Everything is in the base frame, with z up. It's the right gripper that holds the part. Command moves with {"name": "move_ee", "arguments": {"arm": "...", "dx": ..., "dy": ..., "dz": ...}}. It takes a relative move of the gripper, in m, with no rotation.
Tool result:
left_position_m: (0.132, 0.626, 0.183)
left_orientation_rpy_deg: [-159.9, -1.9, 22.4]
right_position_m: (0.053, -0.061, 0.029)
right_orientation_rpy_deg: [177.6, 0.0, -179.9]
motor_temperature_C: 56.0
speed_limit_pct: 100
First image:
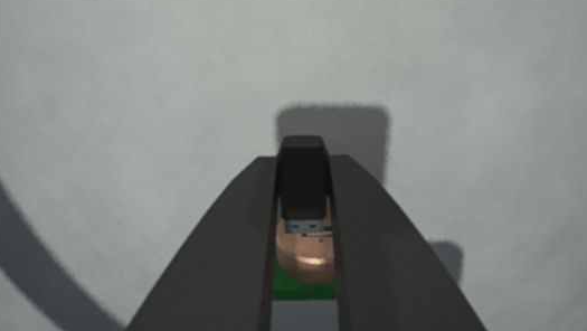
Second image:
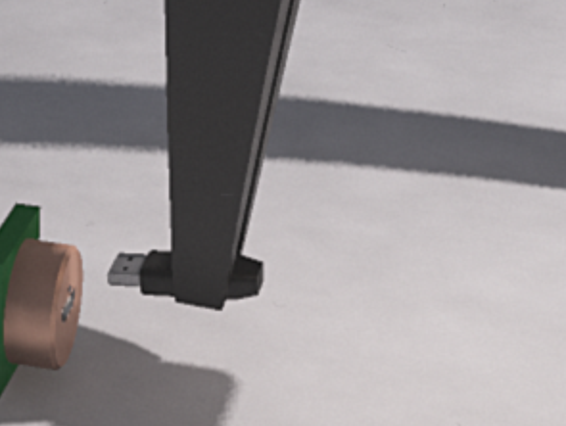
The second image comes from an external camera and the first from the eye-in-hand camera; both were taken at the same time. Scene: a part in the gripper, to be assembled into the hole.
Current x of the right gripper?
0.053

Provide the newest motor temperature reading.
56.0 C
